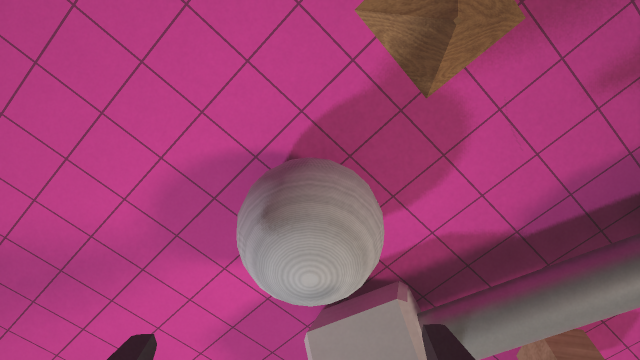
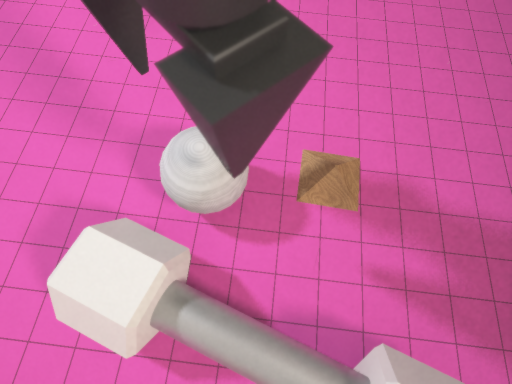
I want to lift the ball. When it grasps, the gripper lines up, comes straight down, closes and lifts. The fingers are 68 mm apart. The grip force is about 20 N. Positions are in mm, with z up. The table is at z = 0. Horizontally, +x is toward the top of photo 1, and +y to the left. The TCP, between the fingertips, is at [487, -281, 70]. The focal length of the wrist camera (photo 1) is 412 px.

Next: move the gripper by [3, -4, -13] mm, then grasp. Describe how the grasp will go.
The fingers miss it, and close on air.

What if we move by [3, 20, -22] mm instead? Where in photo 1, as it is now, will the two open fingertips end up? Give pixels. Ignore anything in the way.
[110, 274] and [338, 266]

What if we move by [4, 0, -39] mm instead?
[193, 235] and [396, 228]
